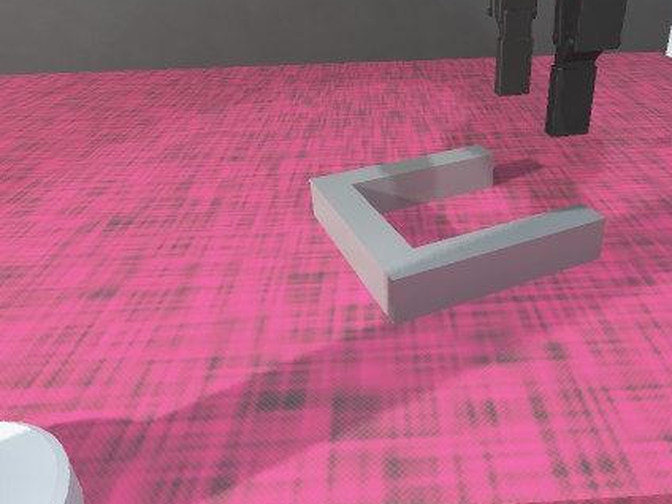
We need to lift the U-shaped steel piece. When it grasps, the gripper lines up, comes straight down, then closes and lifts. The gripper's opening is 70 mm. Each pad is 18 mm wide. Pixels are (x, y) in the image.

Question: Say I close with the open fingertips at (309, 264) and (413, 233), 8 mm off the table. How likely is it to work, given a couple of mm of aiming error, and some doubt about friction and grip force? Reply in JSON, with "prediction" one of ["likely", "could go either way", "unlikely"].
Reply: {"prediction": "could go either way"}
